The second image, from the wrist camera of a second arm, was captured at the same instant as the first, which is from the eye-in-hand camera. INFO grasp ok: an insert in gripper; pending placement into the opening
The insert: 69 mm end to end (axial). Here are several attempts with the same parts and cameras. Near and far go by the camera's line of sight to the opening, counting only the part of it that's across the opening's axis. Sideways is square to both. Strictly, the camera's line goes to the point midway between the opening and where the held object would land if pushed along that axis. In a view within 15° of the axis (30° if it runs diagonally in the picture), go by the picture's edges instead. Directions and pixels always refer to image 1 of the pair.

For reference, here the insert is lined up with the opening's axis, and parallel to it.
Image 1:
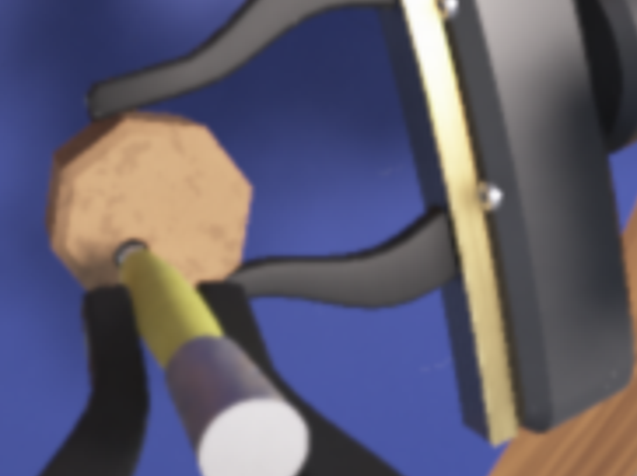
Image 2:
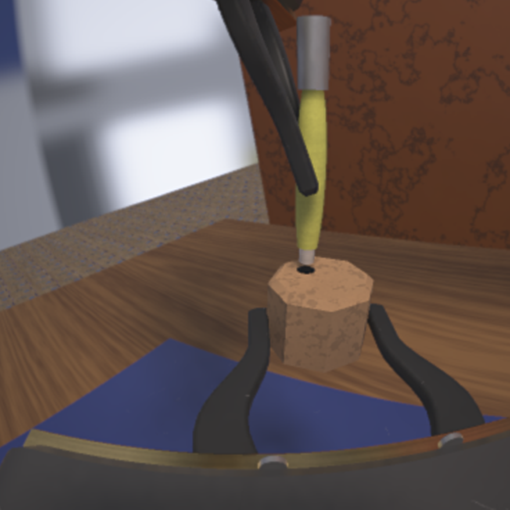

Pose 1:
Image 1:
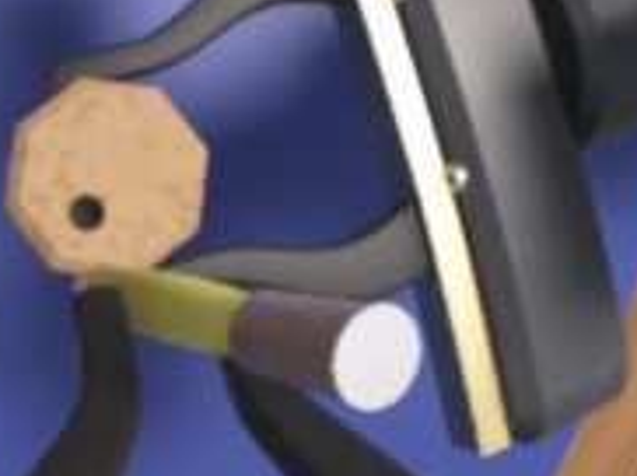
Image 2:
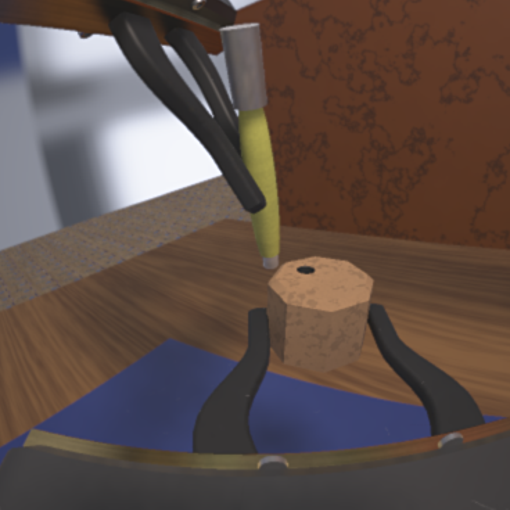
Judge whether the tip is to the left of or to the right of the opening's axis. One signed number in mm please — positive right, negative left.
0.0
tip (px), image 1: (88, 284)
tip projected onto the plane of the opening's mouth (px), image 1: (87, 284)
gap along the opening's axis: 0.7 mm

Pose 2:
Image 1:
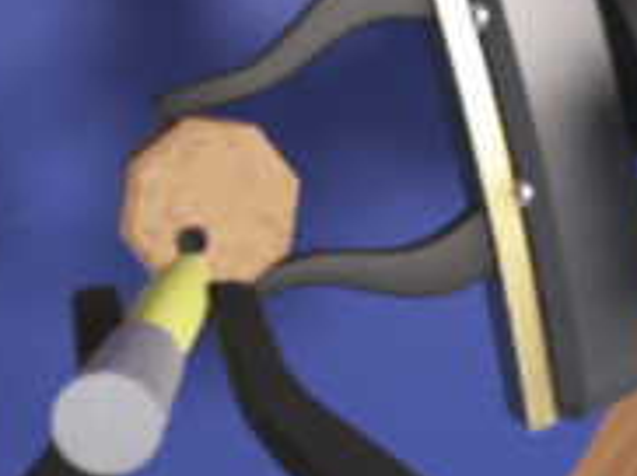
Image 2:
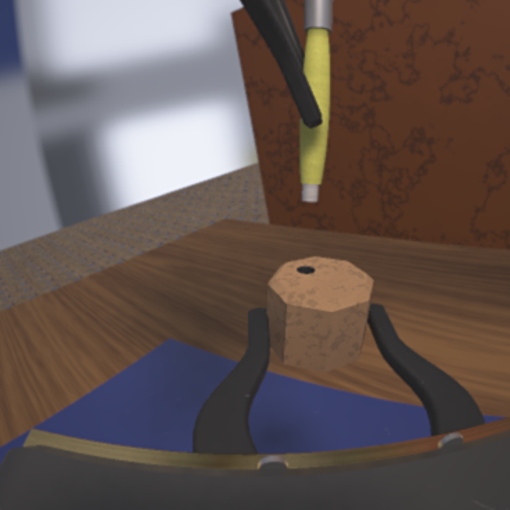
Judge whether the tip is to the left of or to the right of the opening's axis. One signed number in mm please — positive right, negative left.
-2.1
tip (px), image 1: (191, 267)
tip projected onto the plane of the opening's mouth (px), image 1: (179, 243)
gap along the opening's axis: 21.0 mm

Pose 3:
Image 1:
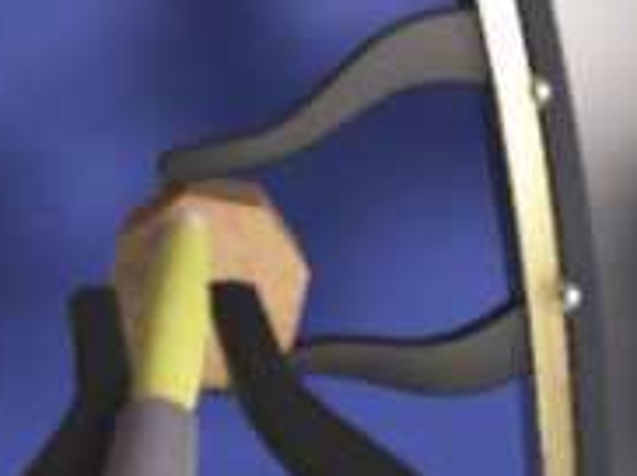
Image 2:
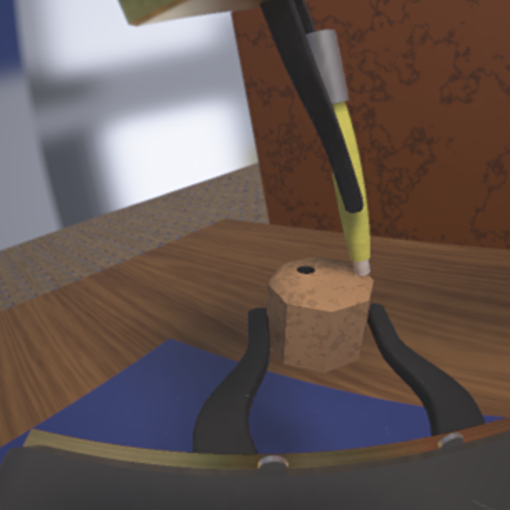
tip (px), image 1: (187, 223)
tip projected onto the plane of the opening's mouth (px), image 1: (187, 222)
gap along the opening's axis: 0.6 mm

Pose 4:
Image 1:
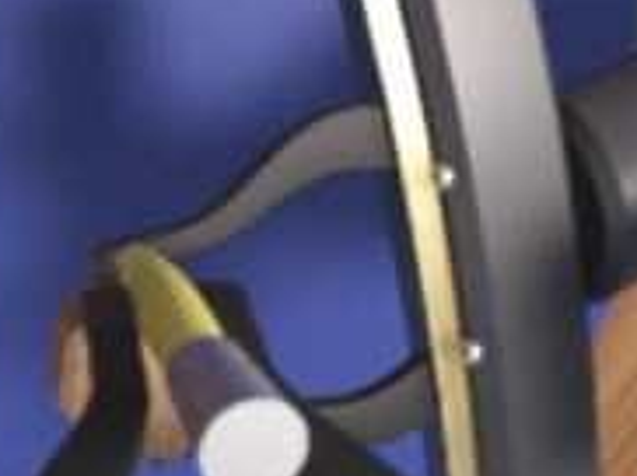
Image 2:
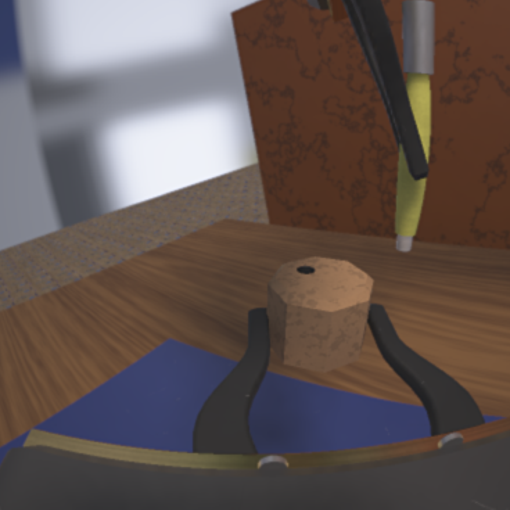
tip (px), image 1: (135, 260)
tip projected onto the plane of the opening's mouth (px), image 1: (127, 248)
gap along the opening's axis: 8.5 mm

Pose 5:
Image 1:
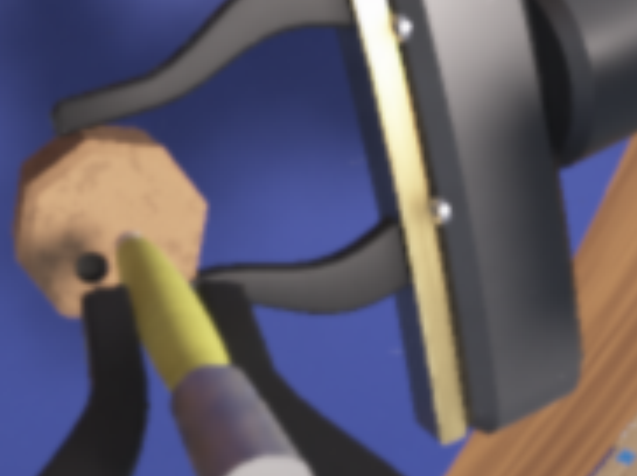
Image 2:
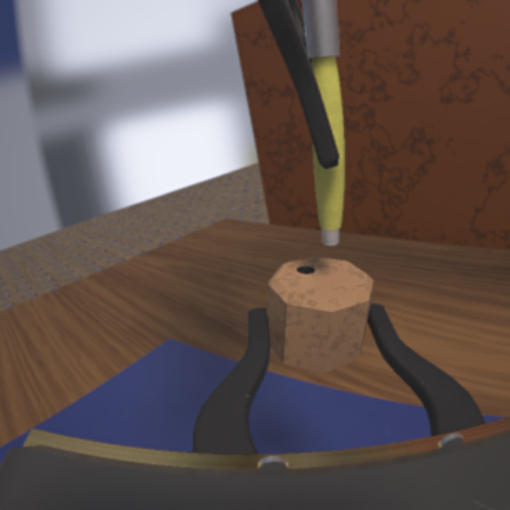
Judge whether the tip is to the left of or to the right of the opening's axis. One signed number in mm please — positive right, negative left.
6.7
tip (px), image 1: (129, 244)
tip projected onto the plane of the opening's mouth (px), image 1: (118, 226)
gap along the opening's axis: 11.3 mm
